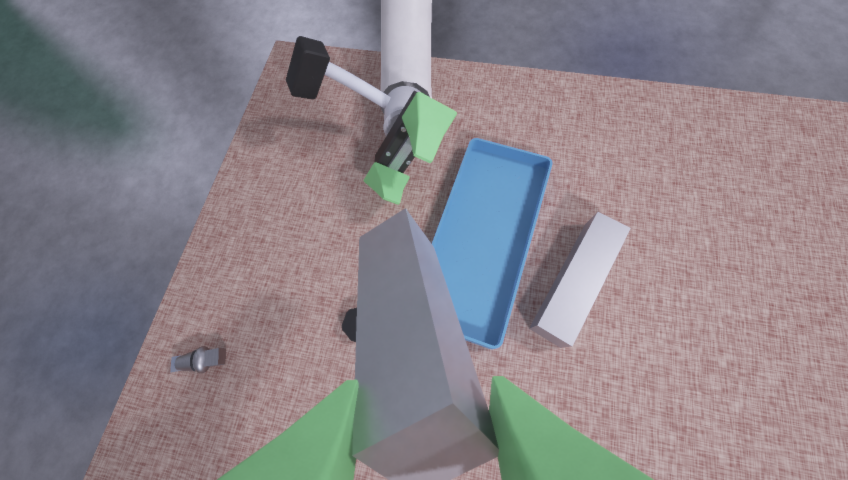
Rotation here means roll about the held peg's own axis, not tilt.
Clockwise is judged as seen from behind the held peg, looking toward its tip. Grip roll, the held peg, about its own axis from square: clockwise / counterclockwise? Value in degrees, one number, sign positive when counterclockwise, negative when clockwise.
31

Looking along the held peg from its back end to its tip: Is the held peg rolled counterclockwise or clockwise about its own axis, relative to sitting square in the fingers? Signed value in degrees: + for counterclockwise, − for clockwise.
31

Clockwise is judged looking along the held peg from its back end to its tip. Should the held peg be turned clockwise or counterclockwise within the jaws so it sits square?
Clockwise
